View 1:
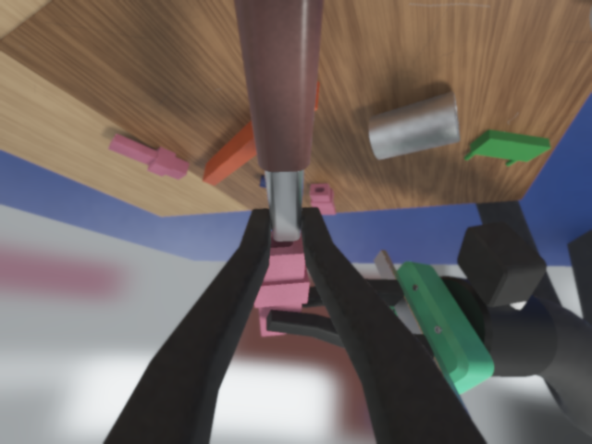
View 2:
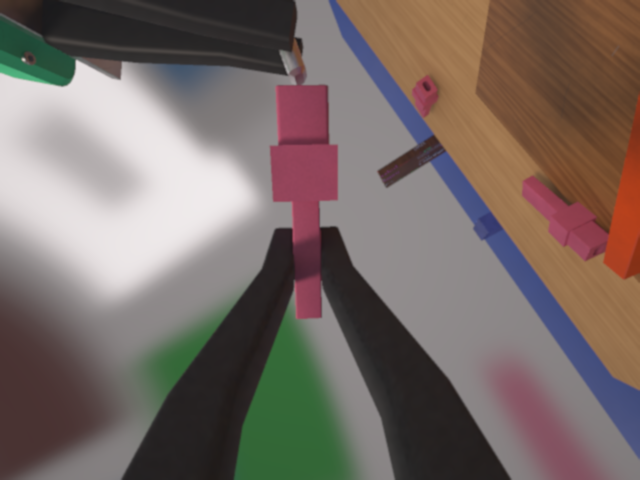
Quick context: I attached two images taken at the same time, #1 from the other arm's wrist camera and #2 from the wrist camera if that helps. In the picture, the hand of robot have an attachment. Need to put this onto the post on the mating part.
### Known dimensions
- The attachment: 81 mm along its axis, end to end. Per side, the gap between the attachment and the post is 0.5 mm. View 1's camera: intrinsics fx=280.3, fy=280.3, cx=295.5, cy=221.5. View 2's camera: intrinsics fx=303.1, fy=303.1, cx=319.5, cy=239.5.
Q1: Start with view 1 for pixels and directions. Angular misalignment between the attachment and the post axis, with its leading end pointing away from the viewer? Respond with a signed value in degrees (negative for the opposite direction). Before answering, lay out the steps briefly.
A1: Leading end at (279, 242)
50 mm back along its center line: (279, 300)
If it were straight, that would be at (282, 275)
The difference has a component of 26.5 px toward the viewer
At about 1.56 px/mm, that's 26.5 / 1.56 = 17.0 mm
Its rear end leans asin(17.0 / 50) = 20° that way, so its leading end points away from the viewer
So: 20
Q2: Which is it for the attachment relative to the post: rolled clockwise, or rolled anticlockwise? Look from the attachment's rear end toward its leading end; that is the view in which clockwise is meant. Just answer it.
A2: clockwise
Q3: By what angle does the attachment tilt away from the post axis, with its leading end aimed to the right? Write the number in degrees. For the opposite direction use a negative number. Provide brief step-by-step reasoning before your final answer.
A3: Leading end at (279, 242)
50 mm back along its center line: (279, 300)
If it were straight, that would be at (282, 275)
The difference has a component of 3.4 px to the left
At about 1.59 px/mm, that's 3.4 / 1.59 = 2.1 mm
Its rear end leans asin(2.1 / 50) = 2° that way, so its leading end points to the right
So: 2
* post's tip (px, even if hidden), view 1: (286, 236)
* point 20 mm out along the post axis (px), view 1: (286, 253)
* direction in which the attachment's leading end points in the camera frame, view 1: [0.03, -0.76, -0.64]
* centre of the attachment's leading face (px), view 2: (302, 95)
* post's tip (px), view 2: (299, 79)
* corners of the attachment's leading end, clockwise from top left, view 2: (275, 84), (328, 84), (324, 103), (281, 104)
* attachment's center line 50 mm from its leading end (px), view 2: (306, 230)
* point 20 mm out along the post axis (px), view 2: (320, 134)
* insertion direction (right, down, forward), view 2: [-0.36, -0.92, -0.13]
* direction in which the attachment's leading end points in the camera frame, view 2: [-0.02, -0.98, -0.18]
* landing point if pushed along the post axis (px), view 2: (298, 84)
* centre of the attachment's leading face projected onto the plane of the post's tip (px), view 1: (278, 238)
